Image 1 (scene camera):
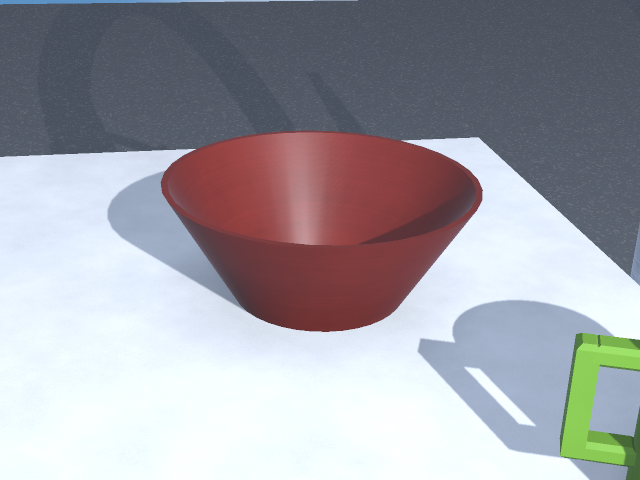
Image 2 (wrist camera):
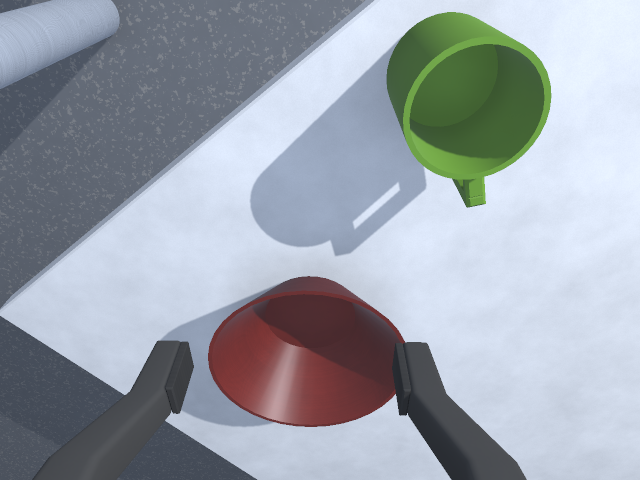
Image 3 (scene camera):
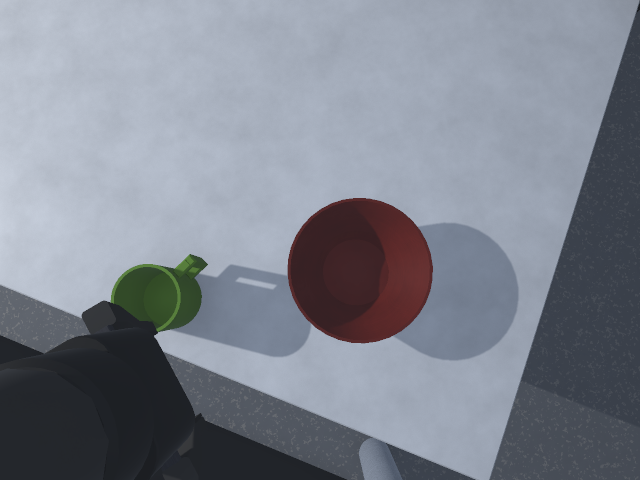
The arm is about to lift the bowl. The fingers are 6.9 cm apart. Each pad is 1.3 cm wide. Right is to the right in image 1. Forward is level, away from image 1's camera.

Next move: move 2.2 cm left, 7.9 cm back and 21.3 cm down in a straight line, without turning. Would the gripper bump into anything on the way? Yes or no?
Yes
